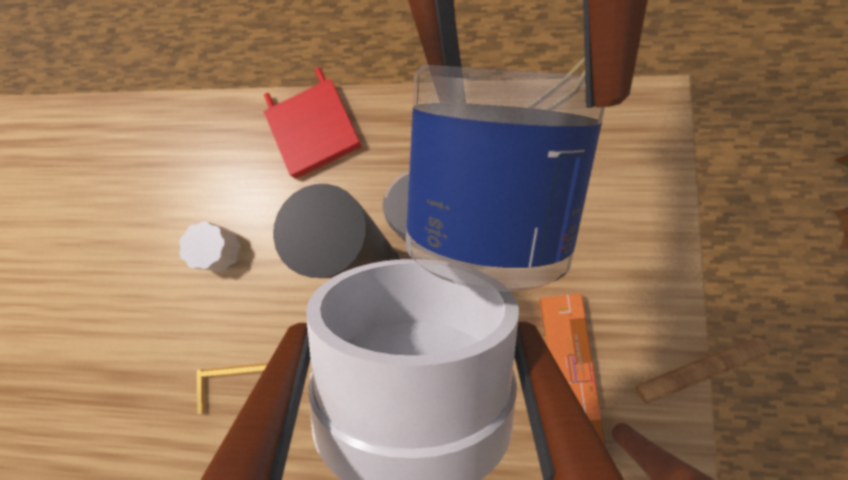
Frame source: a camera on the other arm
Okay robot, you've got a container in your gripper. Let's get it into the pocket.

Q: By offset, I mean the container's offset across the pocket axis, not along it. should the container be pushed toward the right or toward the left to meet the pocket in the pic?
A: toward the left
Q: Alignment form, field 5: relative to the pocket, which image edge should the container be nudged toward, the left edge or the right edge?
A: Left edge
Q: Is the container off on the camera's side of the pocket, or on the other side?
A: the other side
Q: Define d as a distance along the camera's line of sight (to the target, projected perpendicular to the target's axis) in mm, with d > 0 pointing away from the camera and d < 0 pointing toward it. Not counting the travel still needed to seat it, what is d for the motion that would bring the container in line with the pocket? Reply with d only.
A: -13.6
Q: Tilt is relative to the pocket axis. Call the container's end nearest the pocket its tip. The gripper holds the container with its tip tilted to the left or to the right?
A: The tip is tilted to the left.
